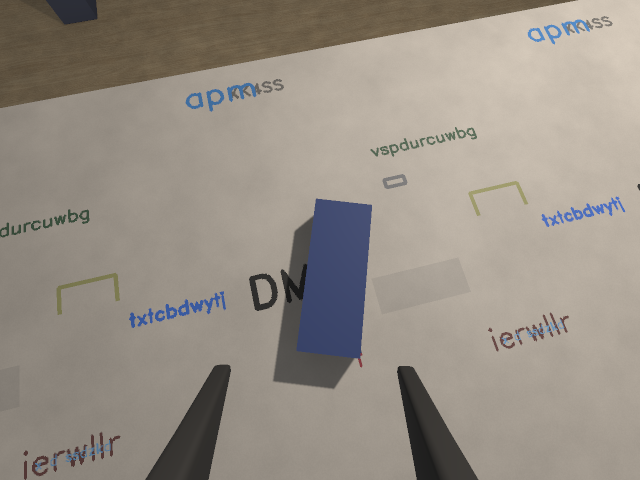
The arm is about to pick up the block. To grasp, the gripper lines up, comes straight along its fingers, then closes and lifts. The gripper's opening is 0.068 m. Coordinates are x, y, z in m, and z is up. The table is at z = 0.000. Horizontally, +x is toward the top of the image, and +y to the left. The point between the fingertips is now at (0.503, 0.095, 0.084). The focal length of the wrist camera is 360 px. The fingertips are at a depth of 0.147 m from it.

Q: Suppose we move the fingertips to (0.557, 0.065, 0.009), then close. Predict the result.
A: A finger hits the block on the way in.
